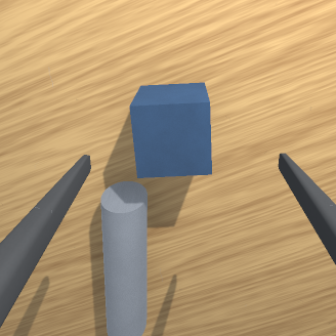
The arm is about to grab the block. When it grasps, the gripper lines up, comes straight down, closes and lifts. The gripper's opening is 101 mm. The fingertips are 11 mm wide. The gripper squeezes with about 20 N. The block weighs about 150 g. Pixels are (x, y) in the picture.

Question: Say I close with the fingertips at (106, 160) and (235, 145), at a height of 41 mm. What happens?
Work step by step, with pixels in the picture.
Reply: Way in: clear.
The fingers overlap it by 8 mm from their tips.
Width at the pads: 57 mm
Once gripped, the pads press on it about 5° from head-on.
Weight: about 150 g
Center of mass: (173, 126), 14 mm horizontally from the middle of where it's gripped
The pads can hold that.
Answer: It's held firmly, and lifts cleanly.
